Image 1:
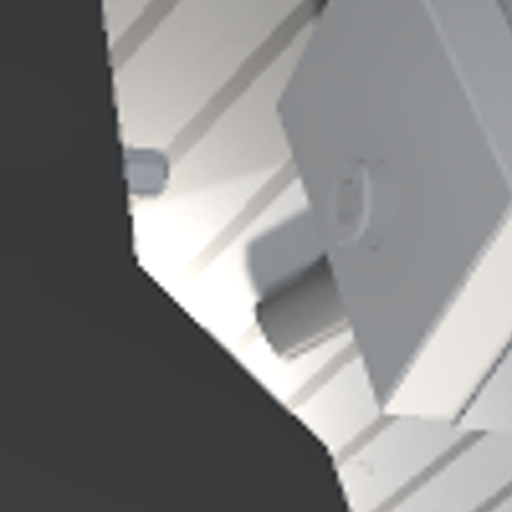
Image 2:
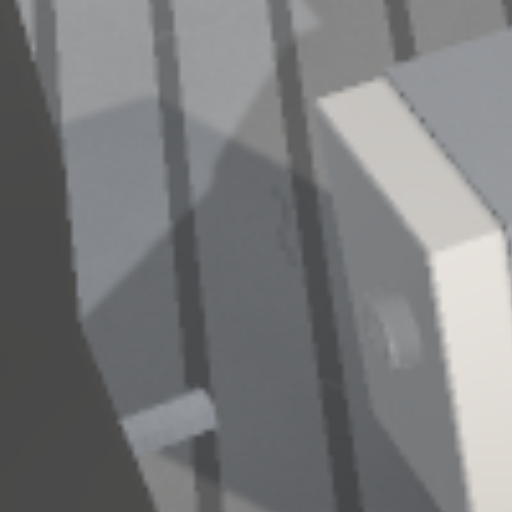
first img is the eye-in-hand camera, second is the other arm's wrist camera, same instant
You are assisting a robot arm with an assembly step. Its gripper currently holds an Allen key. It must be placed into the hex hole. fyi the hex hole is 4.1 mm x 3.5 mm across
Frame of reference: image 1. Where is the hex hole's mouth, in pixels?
(346, 202)

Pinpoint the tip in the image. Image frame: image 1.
(161, 174)

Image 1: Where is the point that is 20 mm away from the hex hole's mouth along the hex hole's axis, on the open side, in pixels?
(106, 174)

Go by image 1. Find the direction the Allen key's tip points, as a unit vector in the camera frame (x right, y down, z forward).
[0.96, 0.12, 0.23]

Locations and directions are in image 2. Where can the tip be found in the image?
(210, 406)

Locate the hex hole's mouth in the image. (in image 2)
(376, 334)

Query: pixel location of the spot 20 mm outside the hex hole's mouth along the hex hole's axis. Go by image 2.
(151, 414)

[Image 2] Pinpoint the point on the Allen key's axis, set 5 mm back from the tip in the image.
(153, 427)

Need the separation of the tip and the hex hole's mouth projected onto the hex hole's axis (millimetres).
15.2 mm

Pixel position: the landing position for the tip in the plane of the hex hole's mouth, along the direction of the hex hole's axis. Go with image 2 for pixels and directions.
(379, 345)

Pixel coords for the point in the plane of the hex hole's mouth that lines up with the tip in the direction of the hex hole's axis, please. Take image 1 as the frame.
(341, 195)
